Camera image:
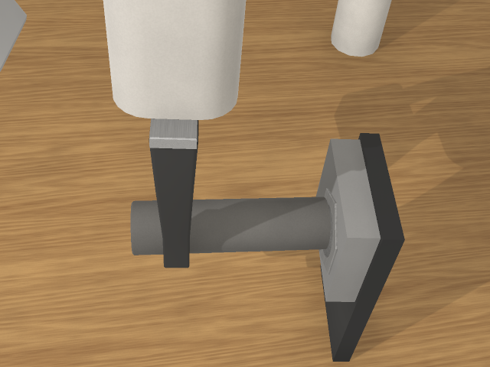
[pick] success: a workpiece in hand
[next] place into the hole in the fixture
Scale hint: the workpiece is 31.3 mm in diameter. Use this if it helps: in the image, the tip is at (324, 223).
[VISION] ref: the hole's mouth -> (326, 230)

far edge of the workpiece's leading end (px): (318, 223)
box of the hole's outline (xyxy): [321, 204, 332, 257]
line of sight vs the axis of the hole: 78 degrees
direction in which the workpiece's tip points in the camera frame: [0.99, -0.02, 0.12]
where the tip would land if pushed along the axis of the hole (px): (325, 223)
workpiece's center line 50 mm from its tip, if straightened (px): (240, 221)
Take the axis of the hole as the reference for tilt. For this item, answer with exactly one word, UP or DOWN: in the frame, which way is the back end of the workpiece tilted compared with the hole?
DOWN
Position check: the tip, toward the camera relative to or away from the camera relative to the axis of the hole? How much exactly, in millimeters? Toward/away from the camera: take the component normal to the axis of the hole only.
Hard to tell from this view: probably between 3.0 mm toward and 9.0 mm away. I'd look again from closer, or from another side.
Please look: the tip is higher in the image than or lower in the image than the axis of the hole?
higher
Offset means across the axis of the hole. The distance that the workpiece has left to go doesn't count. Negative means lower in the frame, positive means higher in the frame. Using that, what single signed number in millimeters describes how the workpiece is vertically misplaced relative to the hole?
+4.5 mm
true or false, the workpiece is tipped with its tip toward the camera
false
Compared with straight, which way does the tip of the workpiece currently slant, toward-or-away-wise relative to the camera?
Away from the camera
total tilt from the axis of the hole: 3 degrees
